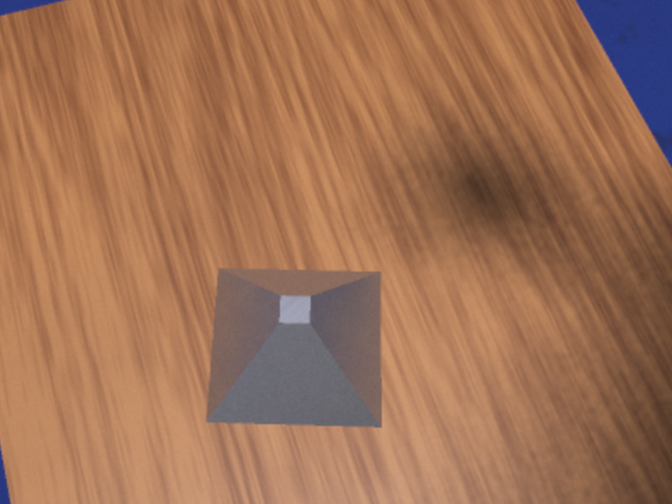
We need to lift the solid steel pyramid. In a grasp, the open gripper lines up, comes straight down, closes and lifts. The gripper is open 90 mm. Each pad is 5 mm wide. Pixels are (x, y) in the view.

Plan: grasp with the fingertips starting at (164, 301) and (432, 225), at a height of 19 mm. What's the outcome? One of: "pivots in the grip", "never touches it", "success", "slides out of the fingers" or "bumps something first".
never touches it
